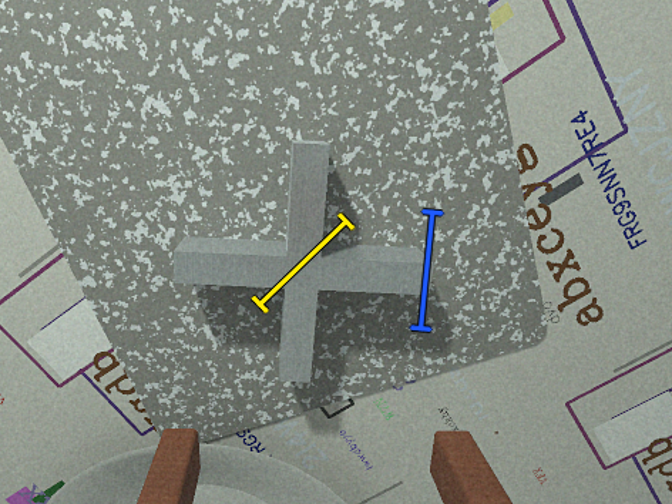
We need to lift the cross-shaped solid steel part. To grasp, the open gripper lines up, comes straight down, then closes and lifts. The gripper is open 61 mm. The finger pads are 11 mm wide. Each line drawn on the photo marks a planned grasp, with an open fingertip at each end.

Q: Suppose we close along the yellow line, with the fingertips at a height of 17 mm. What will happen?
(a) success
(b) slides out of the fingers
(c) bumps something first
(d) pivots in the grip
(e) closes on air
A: a
